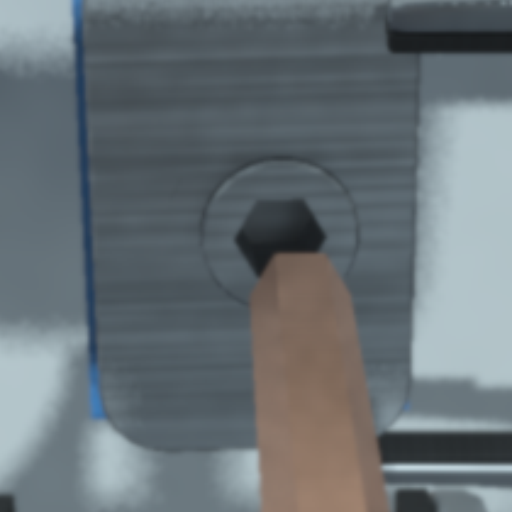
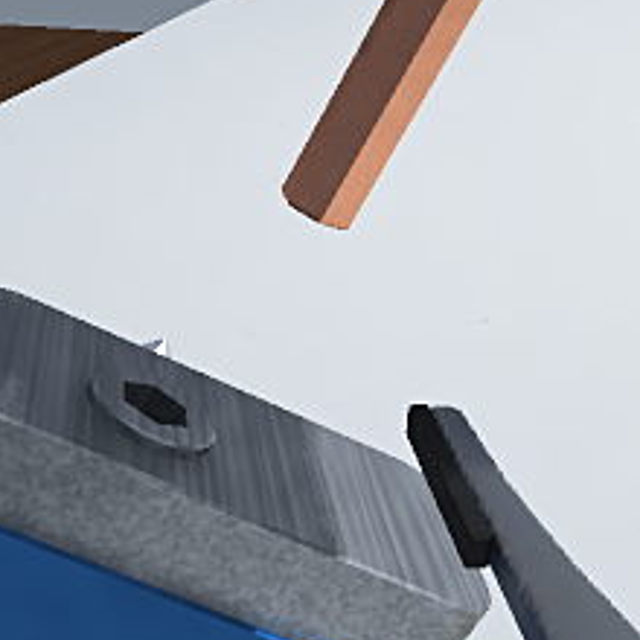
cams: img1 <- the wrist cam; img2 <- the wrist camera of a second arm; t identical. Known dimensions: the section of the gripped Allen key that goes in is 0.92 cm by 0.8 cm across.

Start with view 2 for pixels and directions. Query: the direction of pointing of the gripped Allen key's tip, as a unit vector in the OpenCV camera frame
[-0.43, 0.82, 0.37]
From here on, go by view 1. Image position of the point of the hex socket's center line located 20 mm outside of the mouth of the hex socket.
(294, 306)
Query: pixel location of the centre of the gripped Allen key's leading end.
(299, 292)
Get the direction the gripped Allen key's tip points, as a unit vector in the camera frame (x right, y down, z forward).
[0.02, -0.42, 0.91]
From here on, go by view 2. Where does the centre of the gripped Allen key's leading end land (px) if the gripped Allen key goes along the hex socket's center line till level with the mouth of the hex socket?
(192, 419)
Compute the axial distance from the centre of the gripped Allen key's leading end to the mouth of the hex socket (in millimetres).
30
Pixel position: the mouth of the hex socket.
(155, 404)
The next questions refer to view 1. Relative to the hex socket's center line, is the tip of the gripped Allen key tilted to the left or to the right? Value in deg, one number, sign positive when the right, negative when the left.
2
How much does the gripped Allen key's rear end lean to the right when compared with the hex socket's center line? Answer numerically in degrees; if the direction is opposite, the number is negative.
-2
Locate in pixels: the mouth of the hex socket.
(280, 238)
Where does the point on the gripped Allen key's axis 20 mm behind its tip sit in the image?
(309, 378)
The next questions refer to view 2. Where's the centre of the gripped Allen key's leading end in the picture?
(312, 212)
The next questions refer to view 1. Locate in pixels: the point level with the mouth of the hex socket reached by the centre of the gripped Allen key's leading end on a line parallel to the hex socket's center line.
(277, 192)
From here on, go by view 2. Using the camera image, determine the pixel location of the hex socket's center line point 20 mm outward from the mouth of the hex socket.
(231, 267)
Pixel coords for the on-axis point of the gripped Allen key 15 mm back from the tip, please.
(379, 93)
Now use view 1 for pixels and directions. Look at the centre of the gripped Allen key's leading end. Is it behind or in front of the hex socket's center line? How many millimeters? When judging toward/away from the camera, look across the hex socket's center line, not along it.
5 mm in front
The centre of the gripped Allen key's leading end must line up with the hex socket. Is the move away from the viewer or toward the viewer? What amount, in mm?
5 mm away
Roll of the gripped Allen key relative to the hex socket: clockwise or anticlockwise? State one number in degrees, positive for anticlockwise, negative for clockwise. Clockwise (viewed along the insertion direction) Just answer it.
0
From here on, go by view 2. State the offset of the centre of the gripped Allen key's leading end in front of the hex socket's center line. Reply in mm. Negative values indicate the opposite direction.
-2
